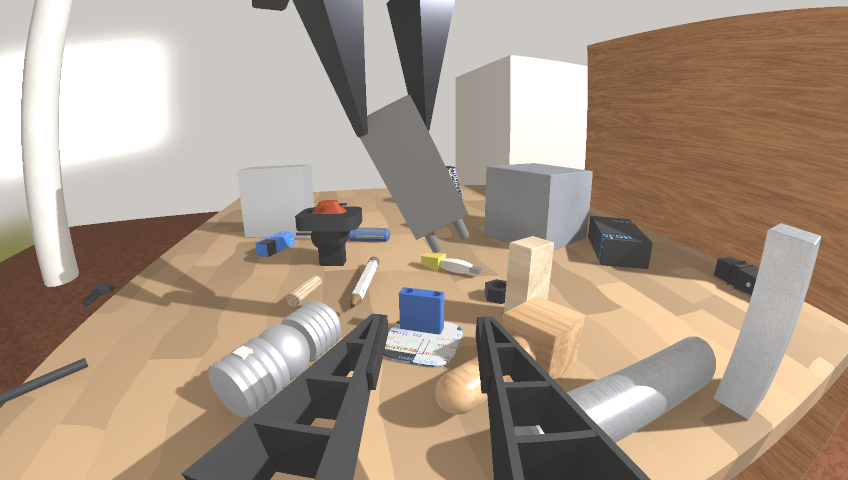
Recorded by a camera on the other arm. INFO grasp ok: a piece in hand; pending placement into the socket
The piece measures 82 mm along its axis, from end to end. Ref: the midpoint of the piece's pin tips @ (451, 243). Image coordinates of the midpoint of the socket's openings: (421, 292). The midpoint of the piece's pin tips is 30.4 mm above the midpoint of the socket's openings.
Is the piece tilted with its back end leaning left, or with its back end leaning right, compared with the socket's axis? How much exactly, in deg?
Left, 25 deg

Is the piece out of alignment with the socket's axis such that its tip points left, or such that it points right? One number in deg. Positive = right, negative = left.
25

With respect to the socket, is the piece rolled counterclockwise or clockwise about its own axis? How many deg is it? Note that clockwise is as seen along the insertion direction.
Counterclockwise, 20 deg

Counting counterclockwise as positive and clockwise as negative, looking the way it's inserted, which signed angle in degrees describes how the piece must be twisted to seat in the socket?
-20°

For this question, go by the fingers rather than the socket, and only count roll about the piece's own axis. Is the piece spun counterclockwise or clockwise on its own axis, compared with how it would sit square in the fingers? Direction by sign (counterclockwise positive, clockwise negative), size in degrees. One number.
-32

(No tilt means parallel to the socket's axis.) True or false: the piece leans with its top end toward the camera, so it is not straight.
True

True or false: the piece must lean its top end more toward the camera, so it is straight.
False
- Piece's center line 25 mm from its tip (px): (431, 205)
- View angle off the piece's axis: 64 deg
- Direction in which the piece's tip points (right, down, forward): [0.44, 0.81, 0.39]
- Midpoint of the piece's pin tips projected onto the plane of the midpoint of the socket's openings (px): (450, 293)
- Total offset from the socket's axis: 16.9 mm
